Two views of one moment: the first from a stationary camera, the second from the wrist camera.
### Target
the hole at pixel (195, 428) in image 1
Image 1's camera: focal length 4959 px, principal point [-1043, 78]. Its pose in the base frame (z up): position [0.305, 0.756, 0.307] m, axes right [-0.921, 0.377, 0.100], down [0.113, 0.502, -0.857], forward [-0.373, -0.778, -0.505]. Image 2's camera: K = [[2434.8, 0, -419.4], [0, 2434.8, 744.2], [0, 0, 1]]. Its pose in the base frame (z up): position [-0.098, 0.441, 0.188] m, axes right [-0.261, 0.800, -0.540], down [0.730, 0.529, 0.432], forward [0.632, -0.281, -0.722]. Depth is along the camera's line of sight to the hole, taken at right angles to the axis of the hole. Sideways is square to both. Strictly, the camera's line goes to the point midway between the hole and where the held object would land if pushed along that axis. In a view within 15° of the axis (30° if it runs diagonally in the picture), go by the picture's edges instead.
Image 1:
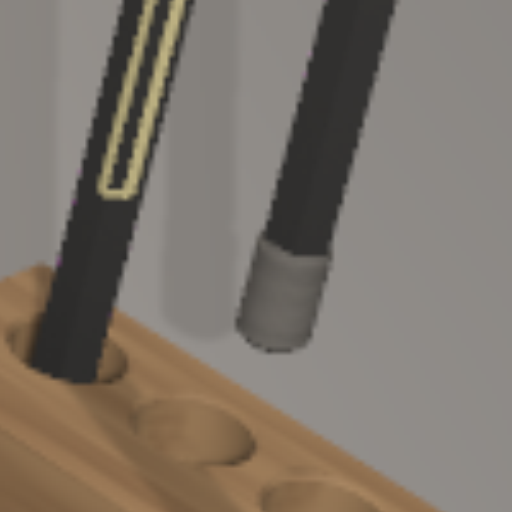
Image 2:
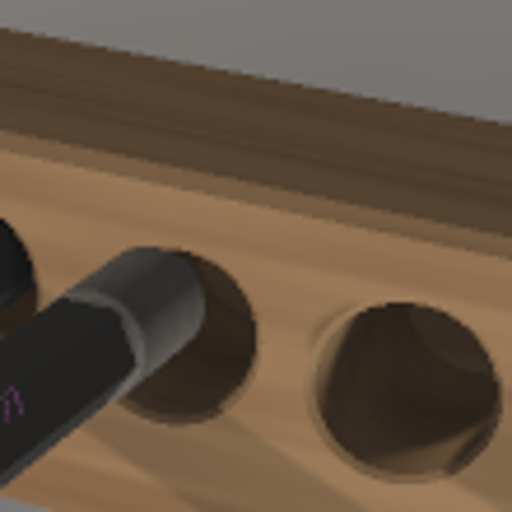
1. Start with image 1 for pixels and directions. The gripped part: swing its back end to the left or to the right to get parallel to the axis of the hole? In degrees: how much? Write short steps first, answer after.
Leading end at [270, 338]
30 mm back along its center line: [334, 98]
If it were straight, that would be at [337, 100]
The difference has a component of 3.4 px to the left
At about 9.88 px/mm, that's 3.4 / 9.88 = 0.3 mm
Its back end leans asin(0.3 / 30) = 1° that way, so its leading end points to the right
Final answer: Right, 1 degree

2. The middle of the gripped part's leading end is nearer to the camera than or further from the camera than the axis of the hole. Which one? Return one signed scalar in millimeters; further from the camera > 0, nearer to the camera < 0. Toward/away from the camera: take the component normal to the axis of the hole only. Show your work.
Image 1: leading end at [270, 338], hole at [195, 428]
Image 2: leading end at [155, 297], hole at [169, 335]
Let g be the gap along the axis, d the offset away from image 1's camera, and s the offset to the right in image 1
s ≈ 5.1 mm
In image 1 it looks 11.5 mm out along the axis: 0.85 g + 0.52 d = 11.5
In image 2 it looks -2.8 mm across the axis (down is positive): -0.93 d + 0.36 s = -2.8
Solving: g = 10.5 mm, d = 5.0 mm
Final answer: +5.0

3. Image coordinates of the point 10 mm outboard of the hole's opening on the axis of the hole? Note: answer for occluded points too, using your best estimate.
[216, 351]

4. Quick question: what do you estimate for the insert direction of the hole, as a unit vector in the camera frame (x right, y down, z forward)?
[-0.10, 0.86, 0.50]

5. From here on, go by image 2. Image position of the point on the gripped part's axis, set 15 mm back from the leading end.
[69, 362]

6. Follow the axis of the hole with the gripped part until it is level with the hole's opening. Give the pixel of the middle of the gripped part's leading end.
[207, 255]

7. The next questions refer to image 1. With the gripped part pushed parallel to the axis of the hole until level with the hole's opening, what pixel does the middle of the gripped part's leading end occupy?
[248, 418]

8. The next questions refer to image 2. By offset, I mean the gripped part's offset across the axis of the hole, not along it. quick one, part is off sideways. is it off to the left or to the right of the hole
to the right

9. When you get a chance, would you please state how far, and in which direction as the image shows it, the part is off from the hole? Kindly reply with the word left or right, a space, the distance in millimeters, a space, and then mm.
right 2.1 mm
